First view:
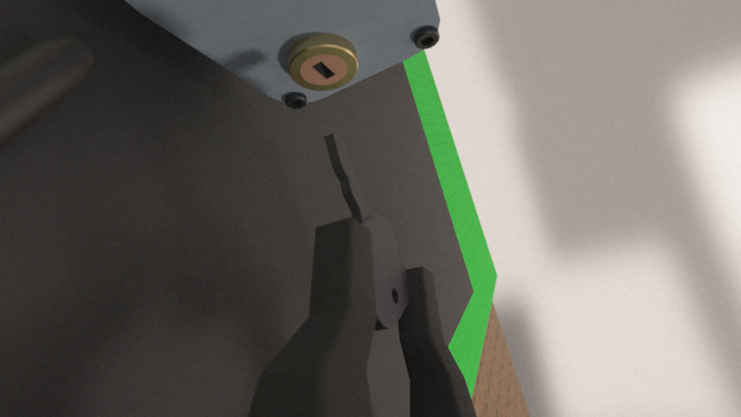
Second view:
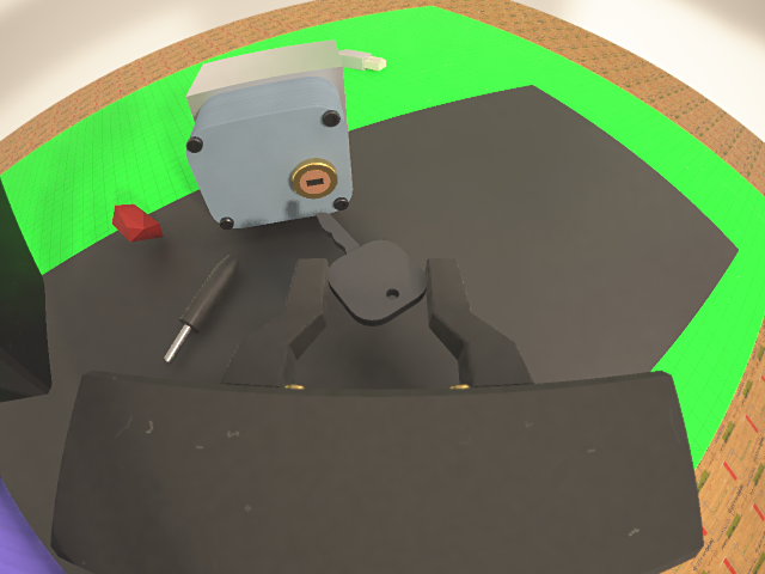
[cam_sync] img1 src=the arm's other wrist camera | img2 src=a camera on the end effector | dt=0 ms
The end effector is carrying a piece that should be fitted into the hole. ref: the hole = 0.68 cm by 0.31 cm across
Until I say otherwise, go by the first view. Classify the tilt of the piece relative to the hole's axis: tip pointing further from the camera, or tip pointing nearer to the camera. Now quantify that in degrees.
23° nearer

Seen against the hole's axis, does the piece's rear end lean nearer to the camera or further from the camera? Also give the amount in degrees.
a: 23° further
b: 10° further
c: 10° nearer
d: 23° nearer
a

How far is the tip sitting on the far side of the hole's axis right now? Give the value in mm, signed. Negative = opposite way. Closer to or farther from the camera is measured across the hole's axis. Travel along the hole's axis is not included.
0

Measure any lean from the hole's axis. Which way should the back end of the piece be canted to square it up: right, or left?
It should be canted left.

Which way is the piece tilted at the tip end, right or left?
Left

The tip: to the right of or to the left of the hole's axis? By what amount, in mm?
0 mm

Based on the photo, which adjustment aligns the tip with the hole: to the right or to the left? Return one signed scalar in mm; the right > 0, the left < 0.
0
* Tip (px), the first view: [330, 134]
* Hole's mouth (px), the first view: [323, 70]
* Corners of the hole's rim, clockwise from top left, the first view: [311, 66], [321, 61], [335, 74], [326, 79]
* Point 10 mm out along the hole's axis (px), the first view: [328, 102]
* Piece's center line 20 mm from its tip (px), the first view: [357, 209]
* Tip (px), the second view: [318, 215]
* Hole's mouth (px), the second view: [315, 182]
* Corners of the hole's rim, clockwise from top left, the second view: [306, 180], [322, 177], [323, 183], [307, 186]
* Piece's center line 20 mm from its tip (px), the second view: [348, 248]
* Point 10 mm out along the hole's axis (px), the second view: [316, 198]
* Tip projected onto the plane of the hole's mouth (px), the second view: [315, 183]
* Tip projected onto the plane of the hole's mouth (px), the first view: [322, 71]

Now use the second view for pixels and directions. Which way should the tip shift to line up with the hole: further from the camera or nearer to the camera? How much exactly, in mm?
1 mm nearer
